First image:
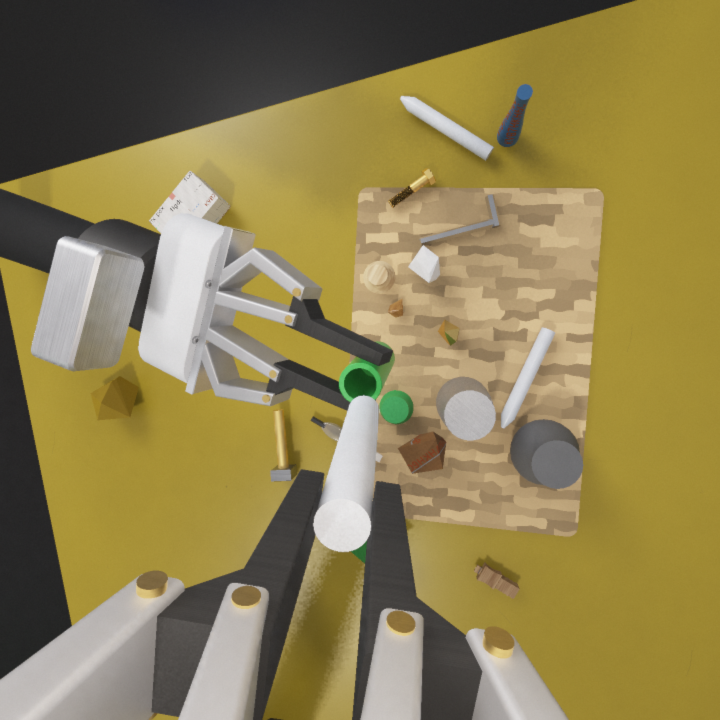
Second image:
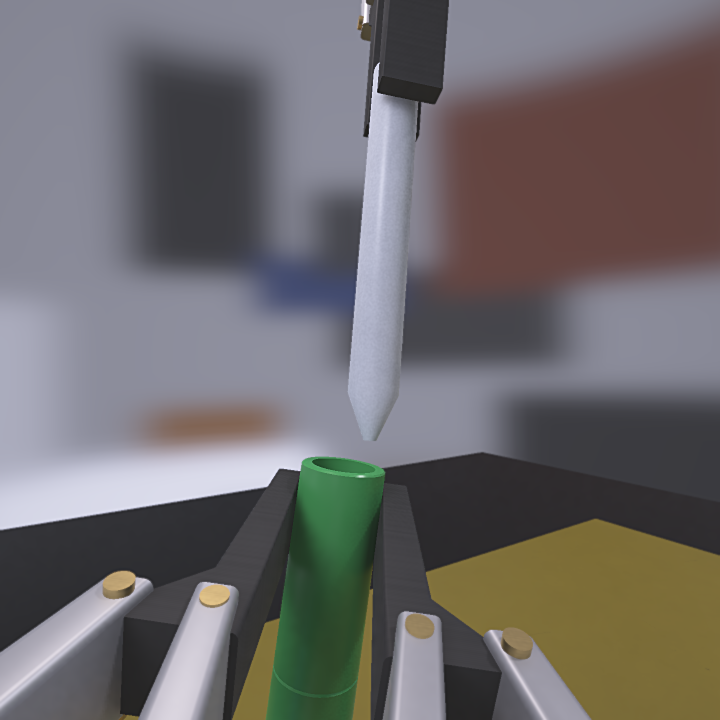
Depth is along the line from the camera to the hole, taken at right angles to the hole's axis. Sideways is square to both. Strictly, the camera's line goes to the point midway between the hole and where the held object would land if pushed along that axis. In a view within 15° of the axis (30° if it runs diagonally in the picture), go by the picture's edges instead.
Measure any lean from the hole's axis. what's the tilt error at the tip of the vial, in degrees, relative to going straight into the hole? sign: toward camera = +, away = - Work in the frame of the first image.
-4°

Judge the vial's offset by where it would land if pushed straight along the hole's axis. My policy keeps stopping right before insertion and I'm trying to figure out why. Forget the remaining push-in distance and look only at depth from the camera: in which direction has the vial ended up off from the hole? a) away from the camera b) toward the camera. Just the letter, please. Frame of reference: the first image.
a

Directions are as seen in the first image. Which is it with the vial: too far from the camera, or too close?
Too far from the camera, 5 mm.

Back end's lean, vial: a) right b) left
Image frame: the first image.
a

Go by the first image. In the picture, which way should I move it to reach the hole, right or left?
left
